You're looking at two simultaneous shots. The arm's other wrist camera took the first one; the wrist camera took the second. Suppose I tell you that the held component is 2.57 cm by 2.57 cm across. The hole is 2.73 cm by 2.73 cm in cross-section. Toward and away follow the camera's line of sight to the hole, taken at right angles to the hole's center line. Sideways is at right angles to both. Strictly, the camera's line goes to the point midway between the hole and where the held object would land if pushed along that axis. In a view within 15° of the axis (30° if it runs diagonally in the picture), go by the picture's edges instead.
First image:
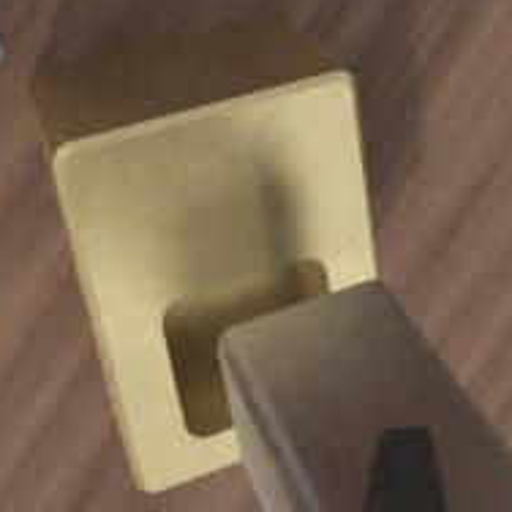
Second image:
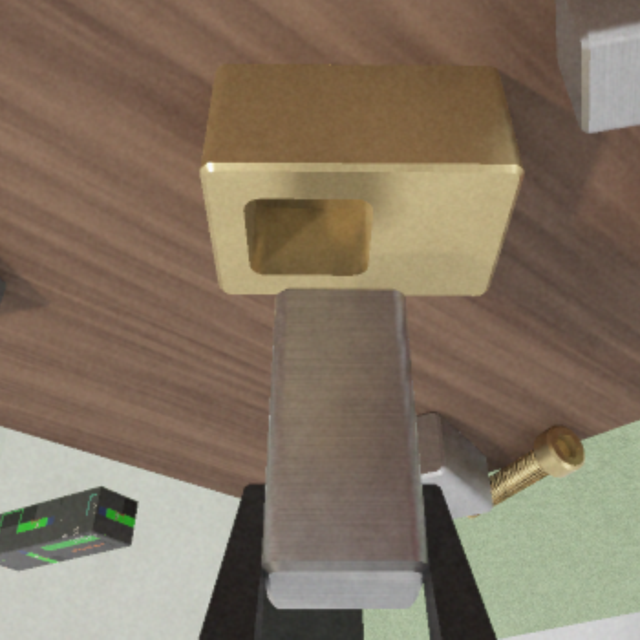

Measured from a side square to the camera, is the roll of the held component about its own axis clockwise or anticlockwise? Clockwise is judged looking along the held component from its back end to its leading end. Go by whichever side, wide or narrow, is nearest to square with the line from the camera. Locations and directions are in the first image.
Clockwise
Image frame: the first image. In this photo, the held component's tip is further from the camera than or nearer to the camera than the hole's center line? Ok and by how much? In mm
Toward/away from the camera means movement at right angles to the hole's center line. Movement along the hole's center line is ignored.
5.3 mm nearer
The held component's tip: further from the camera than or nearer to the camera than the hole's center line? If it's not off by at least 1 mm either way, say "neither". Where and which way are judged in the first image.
Nearer
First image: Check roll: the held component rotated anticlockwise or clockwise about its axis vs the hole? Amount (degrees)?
1° anticlockwise
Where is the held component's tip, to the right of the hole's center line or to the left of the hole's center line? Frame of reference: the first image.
Right
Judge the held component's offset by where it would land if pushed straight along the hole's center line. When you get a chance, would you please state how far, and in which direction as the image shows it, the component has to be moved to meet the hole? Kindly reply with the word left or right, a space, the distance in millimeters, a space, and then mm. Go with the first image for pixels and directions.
left 5.9 mm
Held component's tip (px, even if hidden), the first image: (312, 370)
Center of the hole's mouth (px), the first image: (256, 349)
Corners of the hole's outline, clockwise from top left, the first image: (156, 306), (324, 252), (344, 387), (188, 444)
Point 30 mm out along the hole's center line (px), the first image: (319, 470)
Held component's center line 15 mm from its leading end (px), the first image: (349, 434)
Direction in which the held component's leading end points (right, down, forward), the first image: [-0.39, -0.34, 0.85]
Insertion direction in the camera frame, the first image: [-0.39, -0.34, 0.85]
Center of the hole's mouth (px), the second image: (308, 239)
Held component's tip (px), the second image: (339, 319)
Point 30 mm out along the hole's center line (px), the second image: (306, 363)
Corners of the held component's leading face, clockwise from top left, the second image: (281, 288), (399, 288), (391, 348), (285, 348)
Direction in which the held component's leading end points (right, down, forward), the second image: [0.00, -0.74, 0.67]
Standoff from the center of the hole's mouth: 17.7 mm
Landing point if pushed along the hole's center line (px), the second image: (338, 251)
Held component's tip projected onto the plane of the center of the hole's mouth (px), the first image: (275, 307)
